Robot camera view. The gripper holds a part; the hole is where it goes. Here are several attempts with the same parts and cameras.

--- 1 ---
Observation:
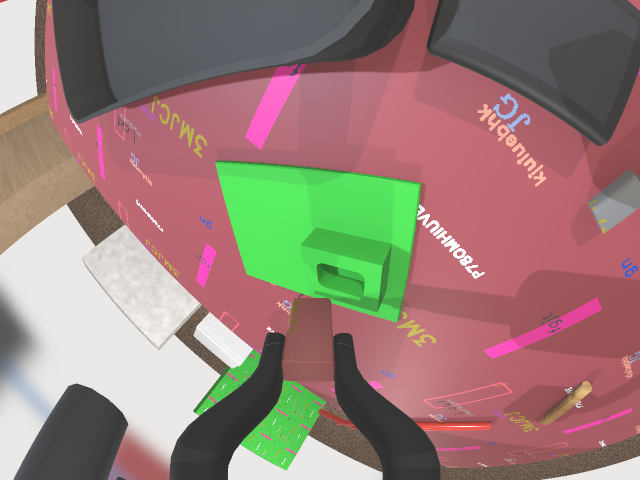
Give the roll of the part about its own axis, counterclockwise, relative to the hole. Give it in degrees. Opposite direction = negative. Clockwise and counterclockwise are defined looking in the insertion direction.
0
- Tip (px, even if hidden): [311, 307]
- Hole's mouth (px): [340, 280]
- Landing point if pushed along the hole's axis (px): [318, 296]

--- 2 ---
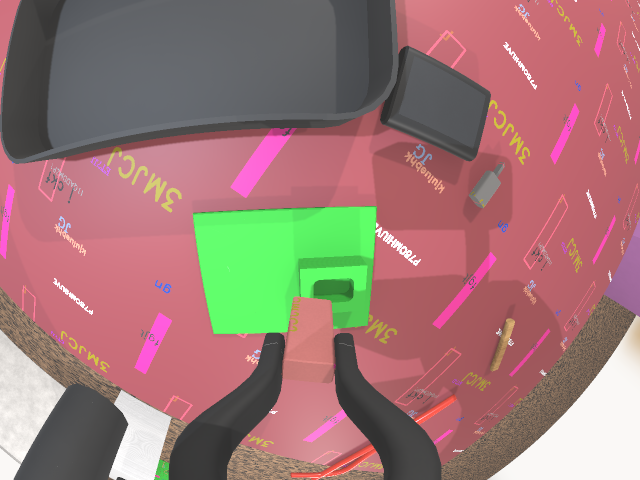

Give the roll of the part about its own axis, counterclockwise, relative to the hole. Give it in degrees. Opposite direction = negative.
-7
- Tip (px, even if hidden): [311, 307]
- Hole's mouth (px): [333, 291]
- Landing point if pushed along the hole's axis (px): [307, 287]

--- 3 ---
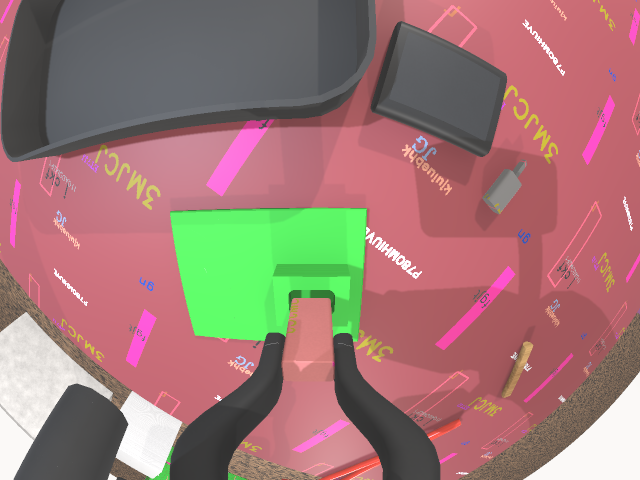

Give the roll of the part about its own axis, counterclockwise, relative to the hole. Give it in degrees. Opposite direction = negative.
0
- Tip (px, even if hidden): [311, 307]
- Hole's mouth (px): [311, 303]
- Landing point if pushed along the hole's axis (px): [311, 303]

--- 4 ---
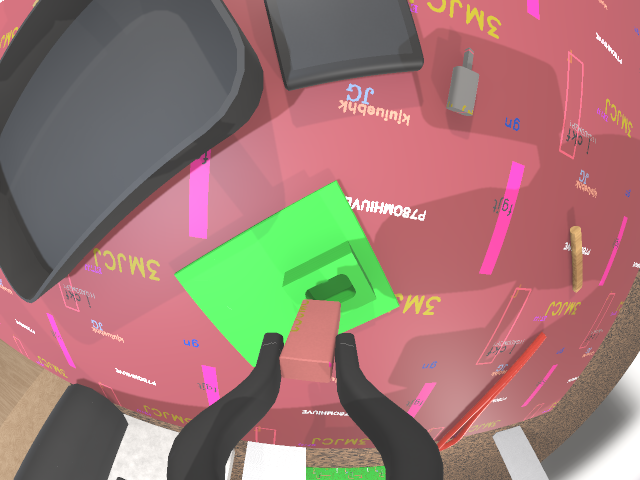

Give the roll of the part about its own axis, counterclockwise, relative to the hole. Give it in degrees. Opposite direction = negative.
-29
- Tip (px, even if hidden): [321, 309]
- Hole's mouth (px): [330, 293]
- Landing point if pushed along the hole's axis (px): [321, 305]

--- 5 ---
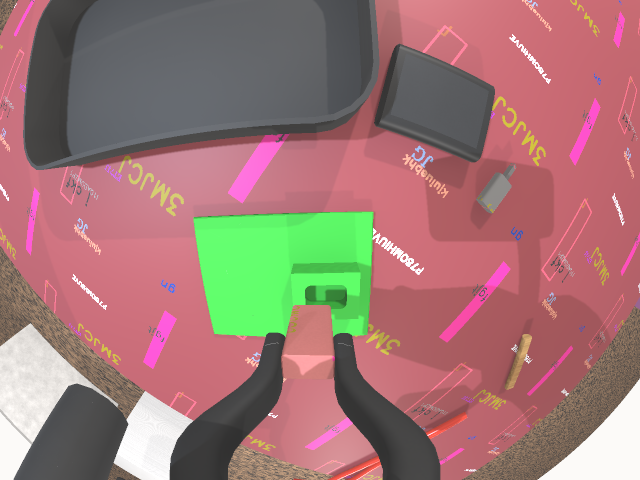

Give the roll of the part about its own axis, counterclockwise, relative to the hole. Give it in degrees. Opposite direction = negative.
-1
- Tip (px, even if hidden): [311, 314]
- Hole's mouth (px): [326, 297]
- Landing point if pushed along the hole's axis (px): [312, 297]

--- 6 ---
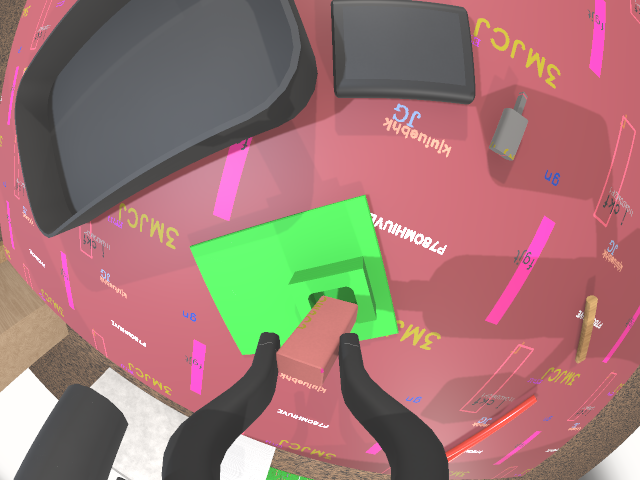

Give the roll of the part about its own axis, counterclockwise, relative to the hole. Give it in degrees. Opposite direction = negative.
-22
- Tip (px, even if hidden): [338, 308]
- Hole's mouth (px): [332, 303]
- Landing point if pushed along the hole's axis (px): [339, 305]

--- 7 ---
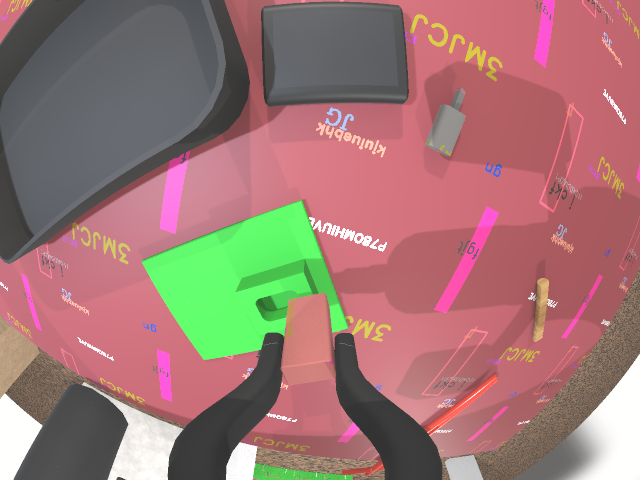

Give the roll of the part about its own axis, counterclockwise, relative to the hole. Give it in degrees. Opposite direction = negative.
-6
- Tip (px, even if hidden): [309, 304]
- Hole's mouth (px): [279, 306]
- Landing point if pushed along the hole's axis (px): [309, 299]
